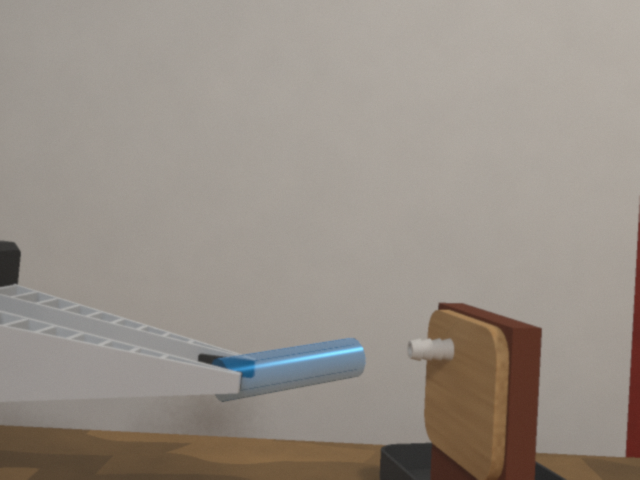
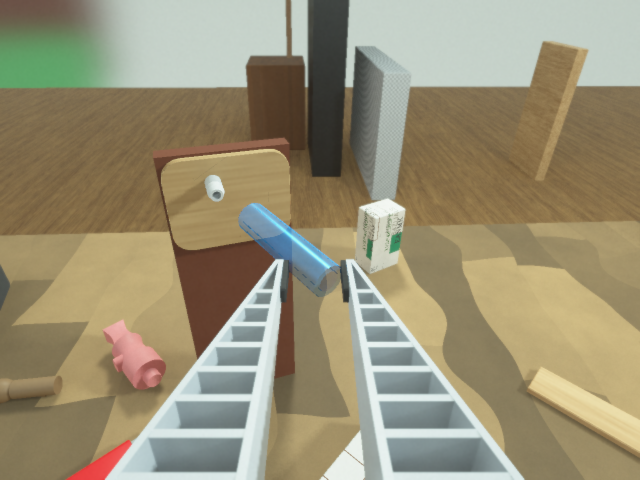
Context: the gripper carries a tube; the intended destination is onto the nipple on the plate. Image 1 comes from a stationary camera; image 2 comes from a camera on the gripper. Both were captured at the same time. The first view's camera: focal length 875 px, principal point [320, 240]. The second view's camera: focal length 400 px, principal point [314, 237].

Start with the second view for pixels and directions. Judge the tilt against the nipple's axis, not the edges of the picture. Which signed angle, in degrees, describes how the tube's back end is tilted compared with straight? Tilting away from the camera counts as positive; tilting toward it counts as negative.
+9°

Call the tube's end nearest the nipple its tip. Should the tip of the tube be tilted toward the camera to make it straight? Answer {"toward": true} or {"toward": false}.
{"toward": false}

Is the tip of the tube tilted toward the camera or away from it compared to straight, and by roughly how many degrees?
Toward the camera, 9°

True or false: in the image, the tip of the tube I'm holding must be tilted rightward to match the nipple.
True

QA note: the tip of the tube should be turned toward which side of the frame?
Right

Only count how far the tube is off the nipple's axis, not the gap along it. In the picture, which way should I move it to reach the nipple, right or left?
left

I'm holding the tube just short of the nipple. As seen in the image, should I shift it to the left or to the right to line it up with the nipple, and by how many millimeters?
To the left, 10.2 mm

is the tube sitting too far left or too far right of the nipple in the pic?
too far right

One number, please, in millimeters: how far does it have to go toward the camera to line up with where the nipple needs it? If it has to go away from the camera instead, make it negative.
+2.6 mm

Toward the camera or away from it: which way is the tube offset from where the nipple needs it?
Away
